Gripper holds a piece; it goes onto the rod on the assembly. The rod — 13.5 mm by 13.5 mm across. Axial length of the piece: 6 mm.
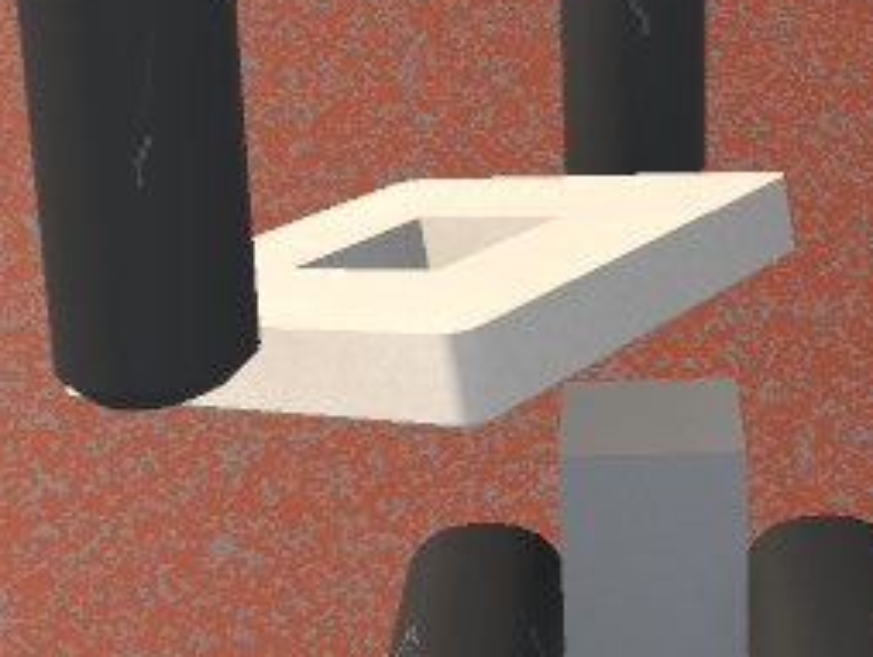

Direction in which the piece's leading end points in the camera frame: [0.16, 0.97, 0.18]

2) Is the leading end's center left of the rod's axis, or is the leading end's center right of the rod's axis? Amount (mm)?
Left, 15 mm
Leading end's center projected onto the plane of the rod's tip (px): (448,418)
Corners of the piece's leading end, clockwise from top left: (57,398), (419,245), (804,247), (478,432)
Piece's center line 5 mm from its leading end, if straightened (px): (439,256)

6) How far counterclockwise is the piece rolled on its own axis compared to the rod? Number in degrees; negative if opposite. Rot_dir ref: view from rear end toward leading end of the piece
-34.6
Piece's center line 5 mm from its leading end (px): (430,255)
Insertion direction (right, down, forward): [0.02, 0.96, 0.27]

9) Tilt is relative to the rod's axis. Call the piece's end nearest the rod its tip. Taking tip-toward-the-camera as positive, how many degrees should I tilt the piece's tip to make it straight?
-5.6 degrees

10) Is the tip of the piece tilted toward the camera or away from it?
toward
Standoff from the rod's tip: 8 mm

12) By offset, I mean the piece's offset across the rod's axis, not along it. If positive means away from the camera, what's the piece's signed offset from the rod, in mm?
+1 mm

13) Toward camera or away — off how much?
1 mm away from the camera.
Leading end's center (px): (442,320)
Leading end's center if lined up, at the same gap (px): (648,317)
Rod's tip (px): (650,415)
